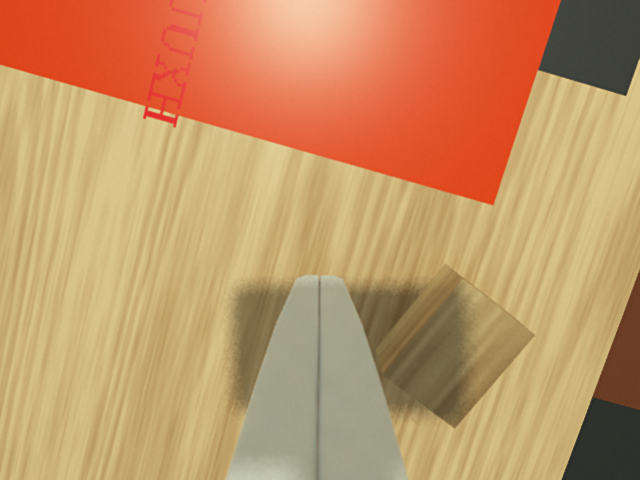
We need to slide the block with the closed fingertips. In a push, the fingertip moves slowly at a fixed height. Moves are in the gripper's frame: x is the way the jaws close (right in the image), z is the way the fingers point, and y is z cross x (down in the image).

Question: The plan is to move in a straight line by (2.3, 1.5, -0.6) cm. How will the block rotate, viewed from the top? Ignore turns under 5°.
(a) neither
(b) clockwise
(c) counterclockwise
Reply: c

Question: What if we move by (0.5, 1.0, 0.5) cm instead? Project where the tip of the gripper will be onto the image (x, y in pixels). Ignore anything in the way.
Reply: (337, 302)

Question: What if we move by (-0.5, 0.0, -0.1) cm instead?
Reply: (297, 283)
